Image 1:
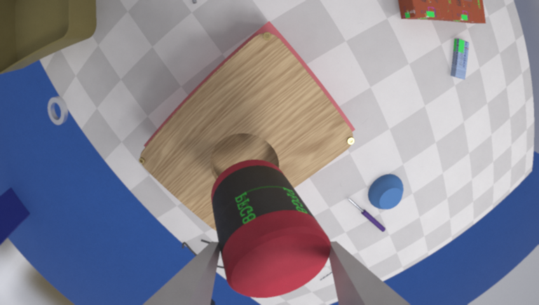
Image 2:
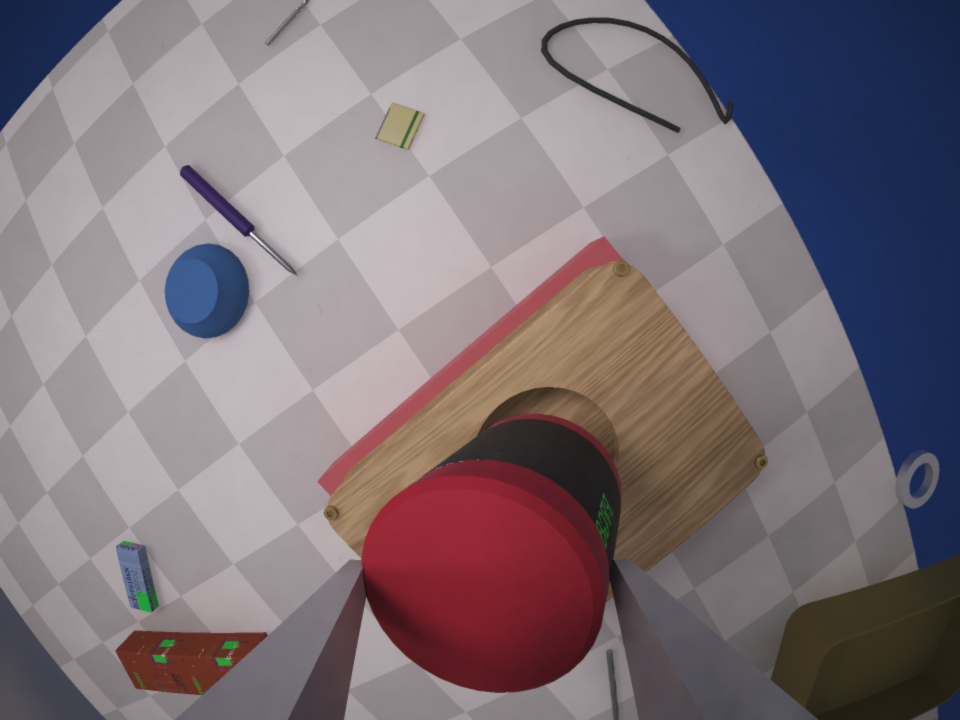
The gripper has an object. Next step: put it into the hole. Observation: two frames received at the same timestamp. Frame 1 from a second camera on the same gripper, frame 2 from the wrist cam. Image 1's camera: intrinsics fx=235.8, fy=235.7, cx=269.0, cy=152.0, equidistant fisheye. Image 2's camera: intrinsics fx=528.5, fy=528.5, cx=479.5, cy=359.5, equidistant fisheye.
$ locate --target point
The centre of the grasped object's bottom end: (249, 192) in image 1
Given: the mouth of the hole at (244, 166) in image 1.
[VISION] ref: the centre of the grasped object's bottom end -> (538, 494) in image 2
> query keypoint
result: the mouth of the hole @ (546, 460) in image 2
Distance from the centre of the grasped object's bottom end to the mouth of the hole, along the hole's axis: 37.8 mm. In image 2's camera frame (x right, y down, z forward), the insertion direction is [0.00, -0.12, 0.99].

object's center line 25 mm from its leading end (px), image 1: (259, 216)
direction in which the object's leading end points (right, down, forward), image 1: [-0.30, -0.41, 0.86]
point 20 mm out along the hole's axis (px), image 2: (553, 477)
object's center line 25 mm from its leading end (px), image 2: (520, 524)
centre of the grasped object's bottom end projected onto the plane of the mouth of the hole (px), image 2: (527, 458)
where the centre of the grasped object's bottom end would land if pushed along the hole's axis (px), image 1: (253, 167)
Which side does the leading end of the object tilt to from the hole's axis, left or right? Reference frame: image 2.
right
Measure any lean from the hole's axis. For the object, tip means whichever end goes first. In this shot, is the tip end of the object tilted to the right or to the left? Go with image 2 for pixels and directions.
It's tilted to the right.
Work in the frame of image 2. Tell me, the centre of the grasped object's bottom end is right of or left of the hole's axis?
left
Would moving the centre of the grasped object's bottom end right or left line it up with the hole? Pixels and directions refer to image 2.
right
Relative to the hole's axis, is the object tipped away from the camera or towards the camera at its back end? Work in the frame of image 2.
towards
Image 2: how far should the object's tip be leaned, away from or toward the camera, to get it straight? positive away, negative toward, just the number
-7.6°
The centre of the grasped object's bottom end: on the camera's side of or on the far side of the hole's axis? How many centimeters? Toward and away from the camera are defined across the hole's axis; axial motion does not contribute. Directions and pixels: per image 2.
camera's side, 0.34 cm
